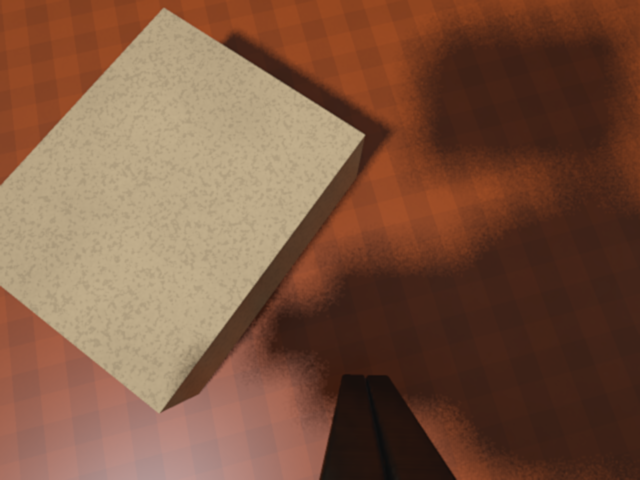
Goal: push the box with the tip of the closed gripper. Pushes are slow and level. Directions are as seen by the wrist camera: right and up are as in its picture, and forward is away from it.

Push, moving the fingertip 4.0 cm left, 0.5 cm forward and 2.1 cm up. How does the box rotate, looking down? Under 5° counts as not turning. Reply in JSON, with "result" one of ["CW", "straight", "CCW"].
{"result": "CW"}

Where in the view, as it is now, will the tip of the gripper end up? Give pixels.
(202, 298)

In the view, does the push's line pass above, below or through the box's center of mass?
Below it
